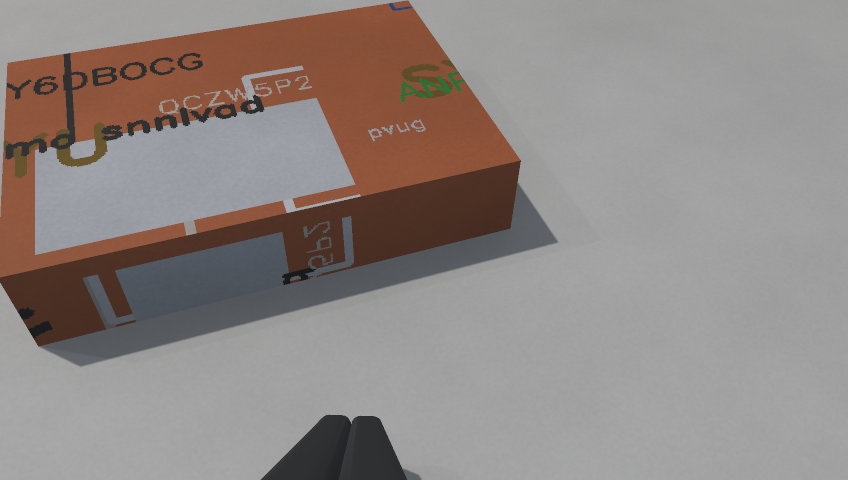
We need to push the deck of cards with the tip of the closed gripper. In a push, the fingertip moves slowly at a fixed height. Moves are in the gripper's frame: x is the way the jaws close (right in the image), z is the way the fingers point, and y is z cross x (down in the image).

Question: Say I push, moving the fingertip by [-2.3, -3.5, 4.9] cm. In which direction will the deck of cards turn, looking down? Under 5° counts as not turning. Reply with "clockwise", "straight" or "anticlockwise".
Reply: straight
